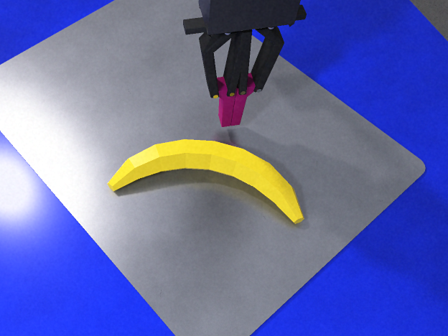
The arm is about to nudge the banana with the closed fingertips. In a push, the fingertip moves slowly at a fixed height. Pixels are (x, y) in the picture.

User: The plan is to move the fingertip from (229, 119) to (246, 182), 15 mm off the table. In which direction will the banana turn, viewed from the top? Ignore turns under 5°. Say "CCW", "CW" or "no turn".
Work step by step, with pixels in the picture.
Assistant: In the picture, it goes mostly down.
The center of mass is at (209, 166).
The push's line passes right of the center of mass.
Pushing down, right of the center of mass, turns it clockwise.
Answer: CW
